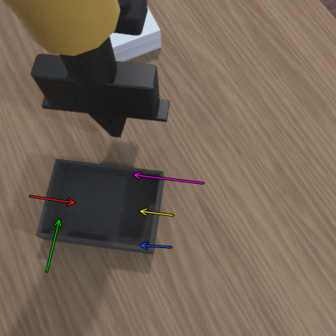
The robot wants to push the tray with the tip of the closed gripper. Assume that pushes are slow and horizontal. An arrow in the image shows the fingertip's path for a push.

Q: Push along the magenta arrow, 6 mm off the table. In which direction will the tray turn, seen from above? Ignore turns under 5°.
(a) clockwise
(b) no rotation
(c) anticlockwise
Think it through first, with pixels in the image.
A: The push goes from (203, 183) to (134, 174).
In the image, it goes mostly left.
The center of mass is at (104, 206).
The push's line passes above the center of mass.
Pushing left, above the center of mass, turns it counterclockwise.
Answer: c
